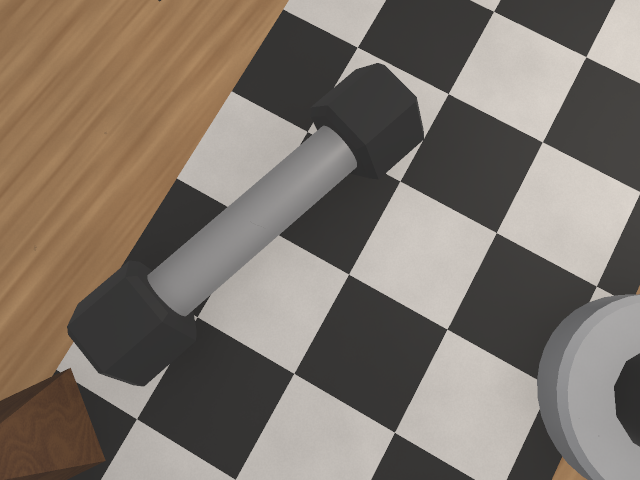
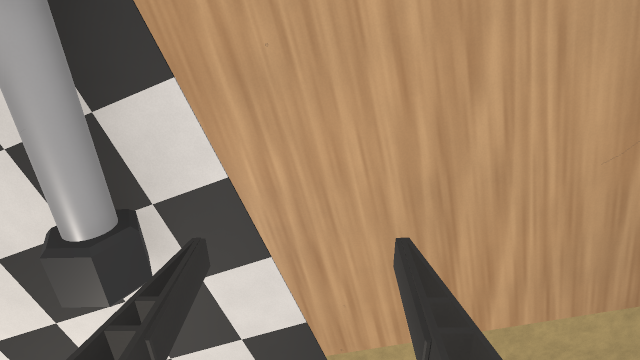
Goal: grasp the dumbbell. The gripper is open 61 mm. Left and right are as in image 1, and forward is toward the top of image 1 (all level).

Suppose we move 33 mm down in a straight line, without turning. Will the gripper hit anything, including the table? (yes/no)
no
